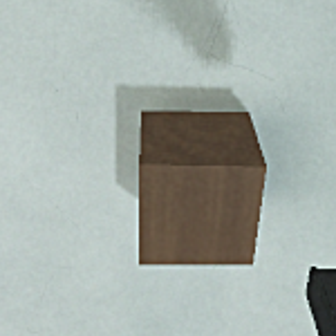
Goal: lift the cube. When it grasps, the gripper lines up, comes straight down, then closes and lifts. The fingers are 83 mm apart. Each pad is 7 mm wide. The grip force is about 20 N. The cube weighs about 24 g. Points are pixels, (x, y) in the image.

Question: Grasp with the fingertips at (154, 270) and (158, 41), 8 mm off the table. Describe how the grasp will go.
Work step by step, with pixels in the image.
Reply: Way in: clear.
The fingers overlap it by 26 mm from their tips.
Width at the pads: 33 mm
Once gripped, the pads press on it head-on.
Weight: about 24 g
Center of mass: (195, 186), 12 mm horizontally from the middle of where it's gripped
The pads can hold that.
Answer: It's held firmly, and lifts cleanly.
